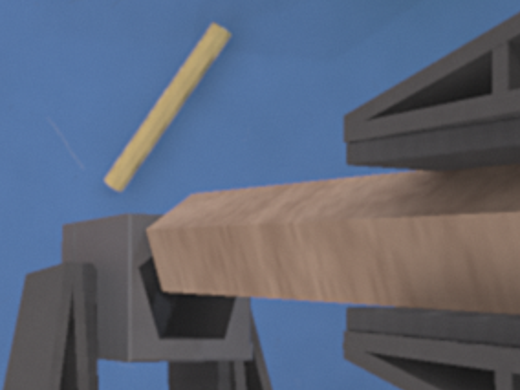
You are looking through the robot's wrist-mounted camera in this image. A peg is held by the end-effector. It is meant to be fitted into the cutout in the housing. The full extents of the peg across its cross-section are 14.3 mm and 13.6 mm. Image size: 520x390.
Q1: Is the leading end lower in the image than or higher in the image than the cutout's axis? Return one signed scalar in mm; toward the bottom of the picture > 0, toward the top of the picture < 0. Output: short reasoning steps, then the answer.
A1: Leading end at (191, 247), cutout at (192, 287)
Gap along the axis ≈ 0.4 mm
Pushed straight in, it lands at (190, 247)
Its miss has a component of 40.1 px toward the top of the picture
Scale that way ≈ 7.18 px/mm
Offset = 40.1 / 7.18 = 5.6 mm
So: -5.6
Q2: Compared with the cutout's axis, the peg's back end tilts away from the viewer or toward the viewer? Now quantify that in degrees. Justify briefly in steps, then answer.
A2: Leading end at (191, 247)
50 mm back along its center line: (433, 244)
If it were straight, that would be at (432, 224)
The difference has a component of 0.1 px toward the viewer
At about 7.96 px/mm, that's 0.1 / 7.96 = 0.0 mm
Its back end leans asin(0.0 / 50) = 0° that way
So: 0°
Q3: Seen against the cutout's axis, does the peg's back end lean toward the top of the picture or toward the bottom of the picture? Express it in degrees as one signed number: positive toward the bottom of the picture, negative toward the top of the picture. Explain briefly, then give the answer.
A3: Leading end at (191, 247)
50 mm back along its center line: (433, 244)
If it were straight, that would be at (432, 224)
The difference has a component of 19.9 px toward the bottom of the picture
At about 10.12 px/mm, that's 19.9 / 10.12 = 2.0 mm
Its back end leans asin(2.0 / 50) = 2° that way, so its leading end points toward the top of the picture
So: 2
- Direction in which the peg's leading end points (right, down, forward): [-0.42, 0.07, 0.91]
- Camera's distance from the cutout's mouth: 15.6 cm
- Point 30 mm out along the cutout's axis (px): (316, 284)
